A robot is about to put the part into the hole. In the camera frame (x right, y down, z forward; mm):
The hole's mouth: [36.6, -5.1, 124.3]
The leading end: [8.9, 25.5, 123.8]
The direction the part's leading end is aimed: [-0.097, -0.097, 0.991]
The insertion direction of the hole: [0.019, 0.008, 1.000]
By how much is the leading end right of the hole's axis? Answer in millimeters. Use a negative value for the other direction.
-27.7
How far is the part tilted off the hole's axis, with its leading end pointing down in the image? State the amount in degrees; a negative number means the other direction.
-6
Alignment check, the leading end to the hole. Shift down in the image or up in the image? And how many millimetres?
Up, 30.6 mm
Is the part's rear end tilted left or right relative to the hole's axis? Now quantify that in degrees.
Right, 7°
